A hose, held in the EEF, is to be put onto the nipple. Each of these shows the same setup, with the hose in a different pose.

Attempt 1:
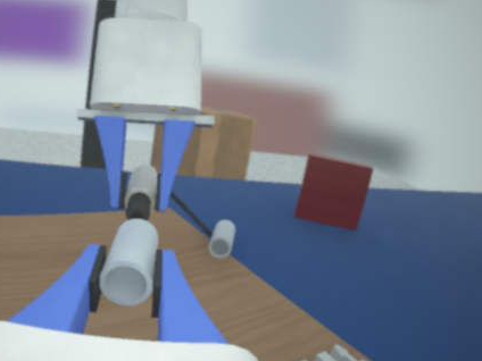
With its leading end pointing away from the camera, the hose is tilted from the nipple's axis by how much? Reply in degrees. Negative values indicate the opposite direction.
+2
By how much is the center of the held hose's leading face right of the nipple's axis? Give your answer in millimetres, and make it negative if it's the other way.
+2

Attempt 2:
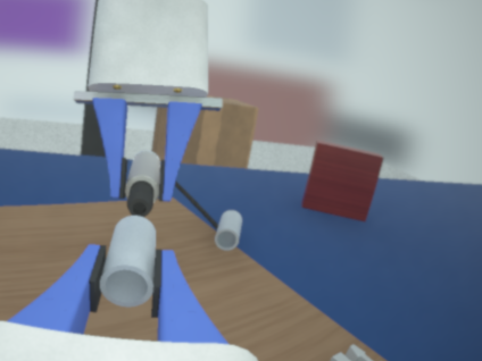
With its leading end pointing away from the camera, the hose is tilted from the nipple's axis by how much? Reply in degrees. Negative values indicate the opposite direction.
0
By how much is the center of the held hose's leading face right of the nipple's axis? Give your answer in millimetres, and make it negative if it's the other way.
0

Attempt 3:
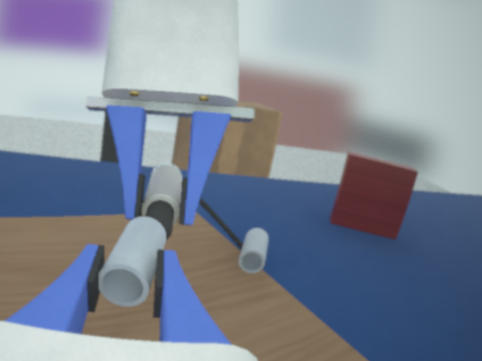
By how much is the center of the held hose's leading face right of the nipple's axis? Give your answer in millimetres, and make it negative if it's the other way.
-5

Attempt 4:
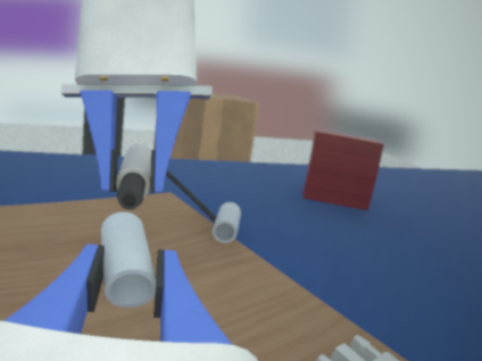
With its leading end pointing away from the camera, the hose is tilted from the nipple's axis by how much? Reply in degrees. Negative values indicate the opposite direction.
-3
